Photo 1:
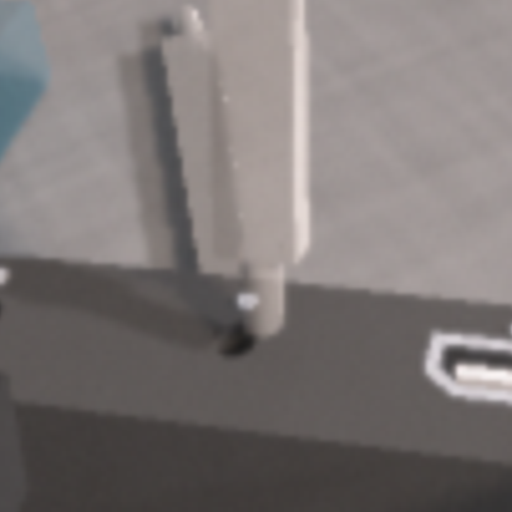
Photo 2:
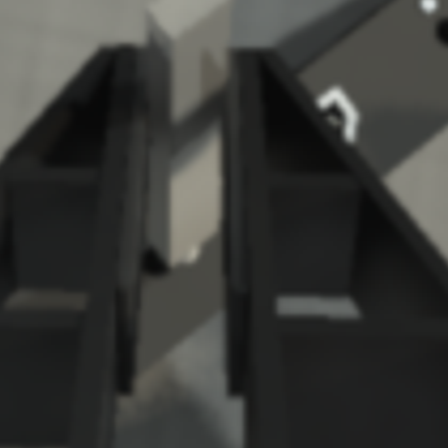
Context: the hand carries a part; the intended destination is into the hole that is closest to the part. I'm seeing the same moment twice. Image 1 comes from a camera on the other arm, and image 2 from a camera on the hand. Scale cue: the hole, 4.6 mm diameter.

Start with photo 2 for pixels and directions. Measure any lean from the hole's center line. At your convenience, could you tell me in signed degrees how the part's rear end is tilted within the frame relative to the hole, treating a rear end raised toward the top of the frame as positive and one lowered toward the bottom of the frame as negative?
+14°
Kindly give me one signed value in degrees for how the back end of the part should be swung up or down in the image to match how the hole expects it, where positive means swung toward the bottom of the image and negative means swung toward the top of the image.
+14°
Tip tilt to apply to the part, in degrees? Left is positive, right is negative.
+8°
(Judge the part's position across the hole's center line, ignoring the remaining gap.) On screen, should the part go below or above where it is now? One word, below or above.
below
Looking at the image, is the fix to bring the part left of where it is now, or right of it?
The fix is to bring it left.
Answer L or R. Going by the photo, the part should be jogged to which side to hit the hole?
L
